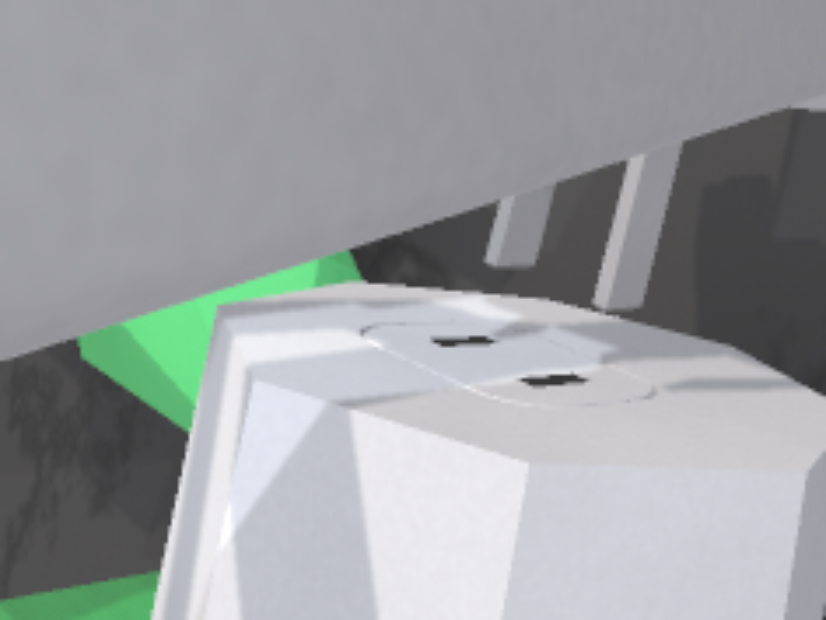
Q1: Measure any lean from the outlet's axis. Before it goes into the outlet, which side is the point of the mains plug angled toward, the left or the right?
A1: It's angled toward the left.
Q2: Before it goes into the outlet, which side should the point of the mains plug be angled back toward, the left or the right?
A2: It should be angled back toward the right.
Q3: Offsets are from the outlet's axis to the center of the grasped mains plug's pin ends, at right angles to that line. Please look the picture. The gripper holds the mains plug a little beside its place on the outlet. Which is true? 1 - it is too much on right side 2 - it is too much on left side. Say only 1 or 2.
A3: 1
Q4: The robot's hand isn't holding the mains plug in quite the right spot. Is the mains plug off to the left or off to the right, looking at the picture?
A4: It's off to the right.
